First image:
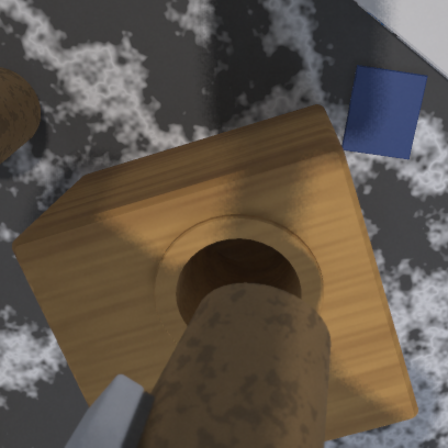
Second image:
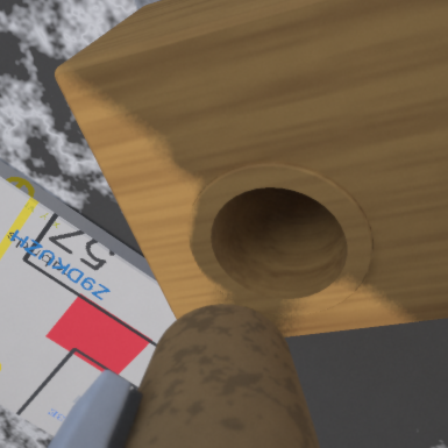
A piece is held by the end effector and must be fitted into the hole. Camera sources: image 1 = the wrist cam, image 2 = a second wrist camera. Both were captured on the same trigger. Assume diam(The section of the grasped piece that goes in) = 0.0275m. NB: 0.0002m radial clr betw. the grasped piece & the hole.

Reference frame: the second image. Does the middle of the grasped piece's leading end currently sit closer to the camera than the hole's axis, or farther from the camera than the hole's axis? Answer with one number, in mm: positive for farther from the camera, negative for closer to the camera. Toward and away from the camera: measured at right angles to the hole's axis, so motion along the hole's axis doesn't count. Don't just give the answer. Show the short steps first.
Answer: The second image: leading end at [222, 369], hole at [278, 246]
The first image: leading end at [262, 332], hole at [238, 296]
Let g be the gap along the axis, d the offset away from the second image's camera, and s the offset to the right in the second image
s ≈ -3.9 mm
In the second image it looks 22.5 mm out along the axis: 0.63 g + 0.78 d + 0.02 s = 22.5
In the first image it looks 5.7 mm out along the axis: 0.51 g - 0.85 d - 0.1 s = 5.7
Solving: g = 25.0 mm, d = 8.8 mm
Answer: 8.8
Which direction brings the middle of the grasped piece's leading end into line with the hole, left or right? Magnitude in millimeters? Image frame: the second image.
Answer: 3.9 mm right
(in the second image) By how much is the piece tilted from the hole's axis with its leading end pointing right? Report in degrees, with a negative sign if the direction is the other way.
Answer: -8
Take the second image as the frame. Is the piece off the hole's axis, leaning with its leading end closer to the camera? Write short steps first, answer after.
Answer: If it were straight, the piece would be seen about 51° from end-on
It's seen about 32° from end-on
Its tail end leans 51 - 32 = 19° closer to the camera, so its leading end points farther from the camera
Answer: no
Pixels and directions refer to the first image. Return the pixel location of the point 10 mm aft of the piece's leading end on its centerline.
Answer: [247, 383]
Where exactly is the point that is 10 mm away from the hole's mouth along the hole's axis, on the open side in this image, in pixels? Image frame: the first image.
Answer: [235, 321]
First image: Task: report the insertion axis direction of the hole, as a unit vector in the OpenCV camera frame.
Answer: [-0.02, -0.27, 0.96]
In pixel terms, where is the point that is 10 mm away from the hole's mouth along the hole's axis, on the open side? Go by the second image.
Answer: [269, 279]
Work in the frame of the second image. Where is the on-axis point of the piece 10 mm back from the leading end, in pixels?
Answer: [220, 406]
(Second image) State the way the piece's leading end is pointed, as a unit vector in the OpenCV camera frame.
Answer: [-0.07, -0.17, 0.98]
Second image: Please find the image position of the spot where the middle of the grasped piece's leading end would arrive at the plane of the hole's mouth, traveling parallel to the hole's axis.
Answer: [251, 272]
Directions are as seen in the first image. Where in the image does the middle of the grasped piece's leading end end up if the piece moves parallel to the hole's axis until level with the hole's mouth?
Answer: [264, 265]
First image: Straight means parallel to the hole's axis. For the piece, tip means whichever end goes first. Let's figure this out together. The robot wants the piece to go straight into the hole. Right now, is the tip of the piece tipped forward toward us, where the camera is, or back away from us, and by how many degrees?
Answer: Forward toward us, 19 degrees.
